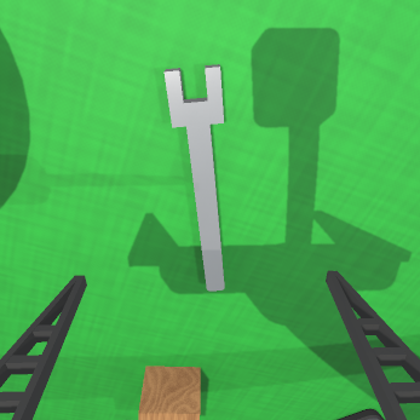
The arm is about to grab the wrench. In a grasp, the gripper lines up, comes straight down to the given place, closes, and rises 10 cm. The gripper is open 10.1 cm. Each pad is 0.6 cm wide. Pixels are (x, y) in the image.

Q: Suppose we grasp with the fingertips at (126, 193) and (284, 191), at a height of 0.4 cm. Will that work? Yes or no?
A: Yes
